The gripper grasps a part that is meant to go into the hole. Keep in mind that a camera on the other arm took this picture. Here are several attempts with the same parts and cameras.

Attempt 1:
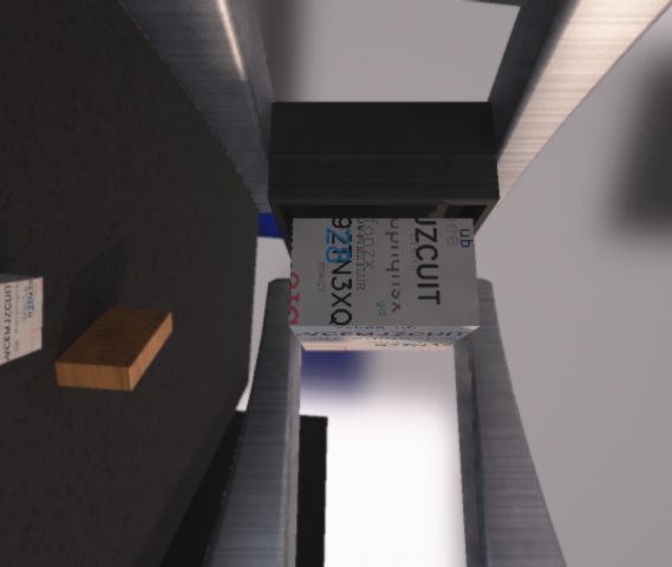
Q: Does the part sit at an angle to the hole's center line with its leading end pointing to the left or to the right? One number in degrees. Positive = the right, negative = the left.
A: 0
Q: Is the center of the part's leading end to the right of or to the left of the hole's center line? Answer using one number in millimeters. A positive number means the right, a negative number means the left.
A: 0.0
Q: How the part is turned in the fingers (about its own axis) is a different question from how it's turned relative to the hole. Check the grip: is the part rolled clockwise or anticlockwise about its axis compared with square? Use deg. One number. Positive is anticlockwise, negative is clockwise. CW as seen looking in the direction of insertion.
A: 0
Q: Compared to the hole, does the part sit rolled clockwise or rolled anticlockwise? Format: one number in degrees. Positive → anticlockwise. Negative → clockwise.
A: 0
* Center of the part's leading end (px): (377, 247)
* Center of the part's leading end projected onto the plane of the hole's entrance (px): (377, 240)

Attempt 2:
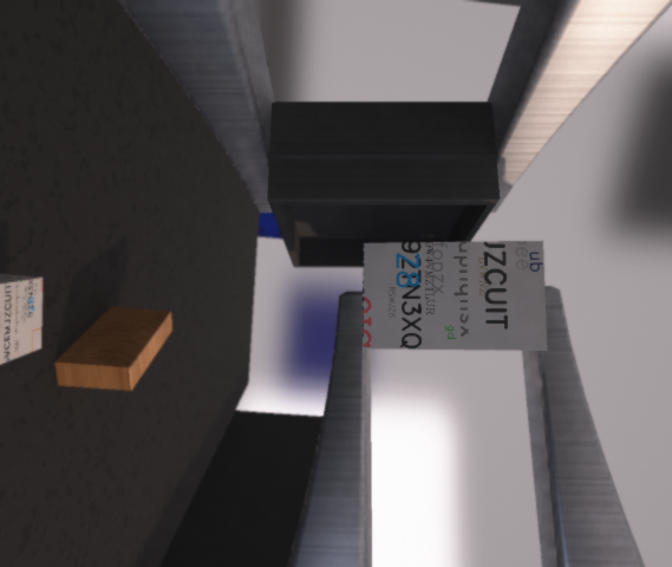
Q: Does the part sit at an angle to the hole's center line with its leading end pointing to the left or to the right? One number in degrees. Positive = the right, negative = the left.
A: 2
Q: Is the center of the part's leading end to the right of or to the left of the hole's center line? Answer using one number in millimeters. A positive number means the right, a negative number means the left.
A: 16.7
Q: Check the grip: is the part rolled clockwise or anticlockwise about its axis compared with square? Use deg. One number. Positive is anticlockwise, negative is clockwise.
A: 0
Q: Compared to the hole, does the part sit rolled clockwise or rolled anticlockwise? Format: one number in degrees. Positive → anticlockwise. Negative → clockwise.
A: 6
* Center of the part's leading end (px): (444, 256)
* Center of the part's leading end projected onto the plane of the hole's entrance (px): (444, 244)

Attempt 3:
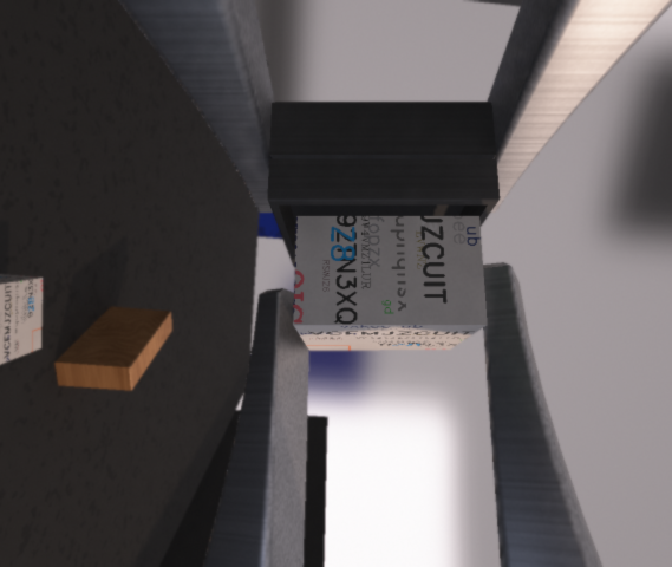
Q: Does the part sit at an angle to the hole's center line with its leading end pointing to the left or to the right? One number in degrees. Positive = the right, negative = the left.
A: 0
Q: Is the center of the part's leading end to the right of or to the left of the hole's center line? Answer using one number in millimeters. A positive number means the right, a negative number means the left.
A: 1.1
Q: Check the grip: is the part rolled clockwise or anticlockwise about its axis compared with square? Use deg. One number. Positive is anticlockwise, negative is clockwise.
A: -24
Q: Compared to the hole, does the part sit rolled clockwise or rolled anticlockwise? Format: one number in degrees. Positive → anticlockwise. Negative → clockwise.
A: 0
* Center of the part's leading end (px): (382, 246)
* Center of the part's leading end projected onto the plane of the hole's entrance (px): (382, 238)

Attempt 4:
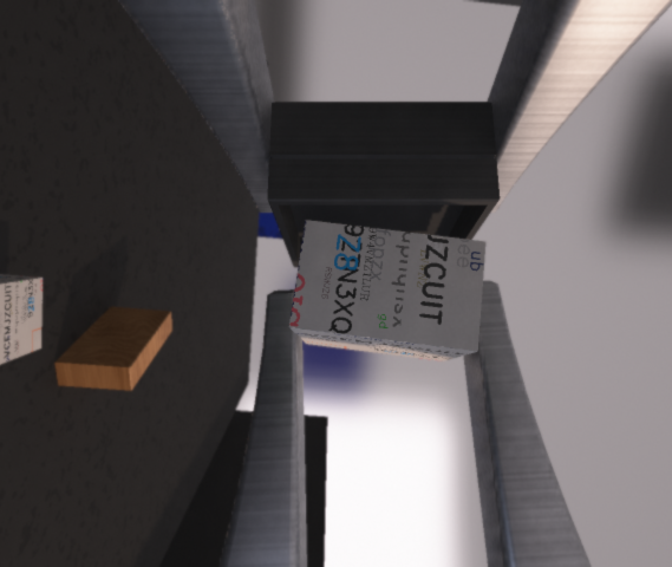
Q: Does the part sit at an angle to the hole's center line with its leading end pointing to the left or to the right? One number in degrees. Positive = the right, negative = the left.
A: 7
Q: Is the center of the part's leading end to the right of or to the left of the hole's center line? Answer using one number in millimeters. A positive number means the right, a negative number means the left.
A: 2.7
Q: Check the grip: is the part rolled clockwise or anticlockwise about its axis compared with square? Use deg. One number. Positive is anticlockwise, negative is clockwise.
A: 0
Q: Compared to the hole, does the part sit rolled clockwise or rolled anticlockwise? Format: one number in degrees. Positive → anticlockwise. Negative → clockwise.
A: 0
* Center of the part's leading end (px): (388, 254)
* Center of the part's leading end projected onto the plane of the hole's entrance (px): (388, 240)
